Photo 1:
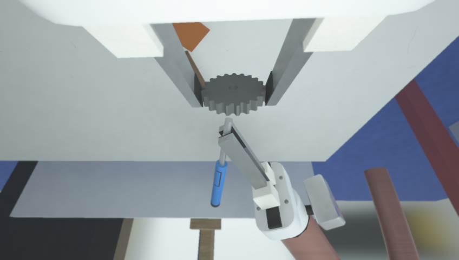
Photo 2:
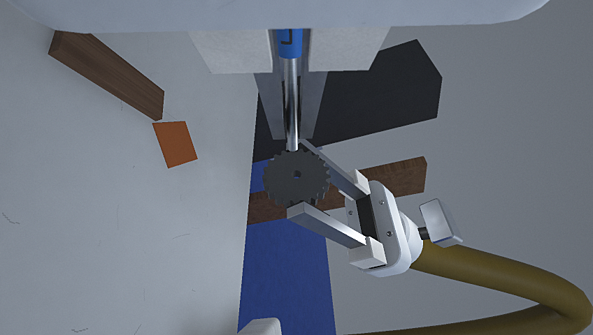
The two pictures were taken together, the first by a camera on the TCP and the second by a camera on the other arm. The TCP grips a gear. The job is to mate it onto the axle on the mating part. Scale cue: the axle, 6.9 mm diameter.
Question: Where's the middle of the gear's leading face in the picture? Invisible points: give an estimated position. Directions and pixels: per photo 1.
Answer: (233, 97)
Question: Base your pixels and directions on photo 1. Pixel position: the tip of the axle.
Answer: (228, 119)
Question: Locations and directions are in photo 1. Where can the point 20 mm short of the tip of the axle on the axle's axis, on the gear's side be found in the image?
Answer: (232, 100)
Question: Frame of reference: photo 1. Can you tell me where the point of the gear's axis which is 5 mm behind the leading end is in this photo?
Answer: (233, 91)
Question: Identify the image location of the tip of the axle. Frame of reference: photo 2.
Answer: (292, 147)
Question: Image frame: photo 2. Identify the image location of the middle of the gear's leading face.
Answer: (296, 174)
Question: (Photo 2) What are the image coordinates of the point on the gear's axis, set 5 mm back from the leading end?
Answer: (296, 178)
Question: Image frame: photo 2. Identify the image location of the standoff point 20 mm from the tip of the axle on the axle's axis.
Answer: (293, 169)
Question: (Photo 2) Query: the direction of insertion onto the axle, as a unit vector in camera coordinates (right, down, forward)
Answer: [-0.01, -0.71, -0.70]
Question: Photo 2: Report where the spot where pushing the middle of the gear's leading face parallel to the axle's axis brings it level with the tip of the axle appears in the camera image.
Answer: (295, 148)
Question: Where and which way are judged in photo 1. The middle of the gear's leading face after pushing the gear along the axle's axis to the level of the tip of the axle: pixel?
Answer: (229, 121)
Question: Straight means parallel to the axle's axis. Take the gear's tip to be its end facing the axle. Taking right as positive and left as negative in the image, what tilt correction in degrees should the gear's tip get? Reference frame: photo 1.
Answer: -9°
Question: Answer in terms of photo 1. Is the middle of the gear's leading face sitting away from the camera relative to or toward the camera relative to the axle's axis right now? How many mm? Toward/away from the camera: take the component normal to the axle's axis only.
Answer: 1.9 mm toward
